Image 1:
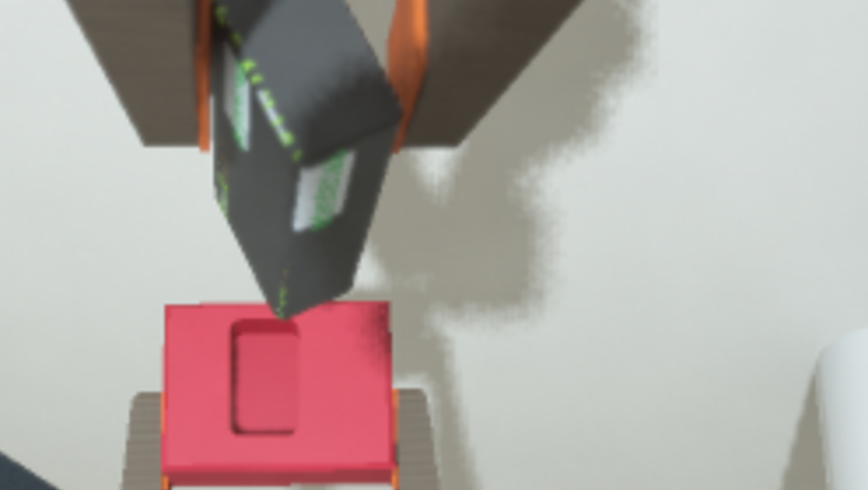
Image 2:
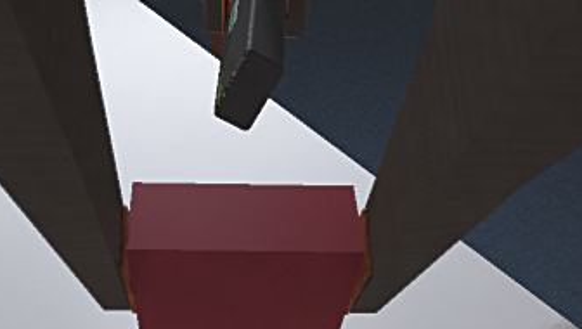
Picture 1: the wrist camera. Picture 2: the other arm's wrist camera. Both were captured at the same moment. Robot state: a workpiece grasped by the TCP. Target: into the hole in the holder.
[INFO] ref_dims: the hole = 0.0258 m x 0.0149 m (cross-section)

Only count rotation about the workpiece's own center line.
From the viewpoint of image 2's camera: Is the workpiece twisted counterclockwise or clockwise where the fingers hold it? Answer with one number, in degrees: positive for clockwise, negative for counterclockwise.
+25
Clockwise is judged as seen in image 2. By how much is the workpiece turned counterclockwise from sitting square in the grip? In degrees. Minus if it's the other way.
-25
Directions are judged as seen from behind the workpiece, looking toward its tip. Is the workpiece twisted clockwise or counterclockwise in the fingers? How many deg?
counterclockwise, 25°
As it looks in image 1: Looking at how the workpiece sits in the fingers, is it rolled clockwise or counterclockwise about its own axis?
counterclockwise
